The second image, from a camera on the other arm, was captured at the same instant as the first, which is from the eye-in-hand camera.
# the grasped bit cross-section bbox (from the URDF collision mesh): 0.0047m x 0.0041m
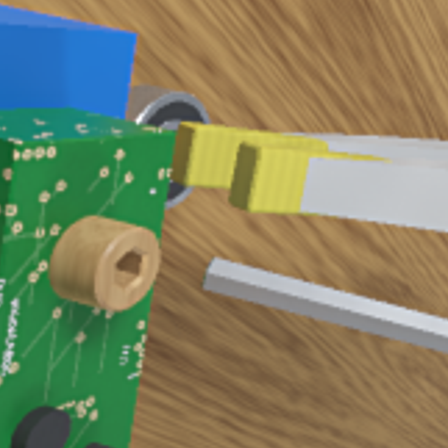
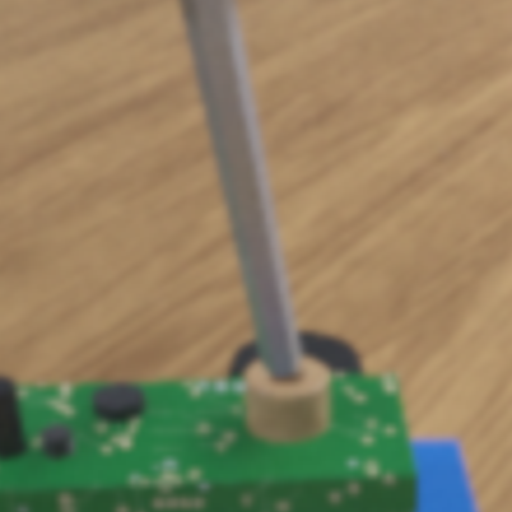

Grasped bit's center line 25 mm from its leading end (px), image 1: (402, 324)
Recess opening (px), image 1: (131, 270)
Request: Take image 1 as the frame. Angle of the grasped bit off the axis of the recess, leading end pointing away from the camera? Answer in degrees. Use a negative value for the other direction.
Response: -21
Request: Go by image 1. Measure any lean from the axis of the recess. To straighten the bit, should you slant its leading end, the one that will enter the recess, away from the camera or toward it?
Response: away
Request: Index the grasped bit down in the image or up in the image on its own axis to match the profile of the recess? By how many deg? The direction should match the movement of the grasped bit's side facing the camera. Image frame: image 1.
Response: Up, 9 deg
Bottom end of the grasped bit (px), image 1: (208, 273)
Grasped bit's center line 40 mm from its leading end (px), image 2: (220, 64)
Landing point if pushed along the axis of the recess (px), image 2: (283, 403)
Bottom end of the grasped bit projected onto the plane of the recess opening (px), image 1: (173, 264)
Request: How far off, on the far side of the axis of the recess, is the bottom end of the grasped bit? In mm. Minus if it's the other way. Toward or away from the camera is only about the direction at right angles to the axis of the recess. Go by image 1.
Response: 7.1
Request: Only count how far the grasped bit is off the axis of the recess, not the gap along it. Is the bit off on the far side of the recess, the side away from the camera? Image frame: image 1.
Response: Yes
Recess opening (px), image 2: (286, 373)
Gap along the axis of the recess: 5.2 mm
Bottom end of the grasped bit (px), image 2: (282, 364)
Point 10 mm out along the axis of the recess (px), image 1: (203, 289)
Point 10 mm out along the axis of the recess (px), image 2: (284, 297)
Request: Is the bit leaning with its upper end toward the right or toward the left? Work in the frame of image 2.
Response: Its upper end is leaning toward the left.
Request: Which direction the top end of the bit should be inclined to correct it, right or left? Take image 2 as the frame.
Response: It should be inclined to the right.
